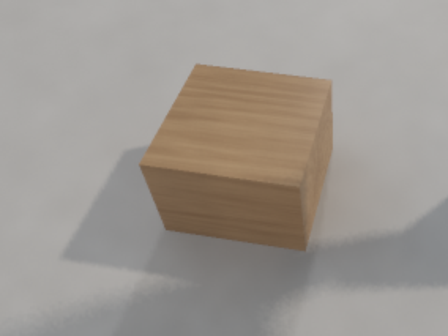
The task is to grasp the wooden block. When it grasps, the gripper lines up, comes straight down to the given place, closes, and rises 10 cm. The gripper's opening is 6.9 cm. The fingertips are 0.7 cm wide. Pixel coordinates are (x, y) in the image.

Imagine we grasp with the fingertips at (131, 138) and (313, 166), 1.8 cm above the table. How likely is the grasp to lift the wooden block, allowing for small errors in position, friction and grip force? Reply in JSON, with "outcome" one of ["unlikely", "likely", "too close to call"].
{"outcome": "too close to call"}
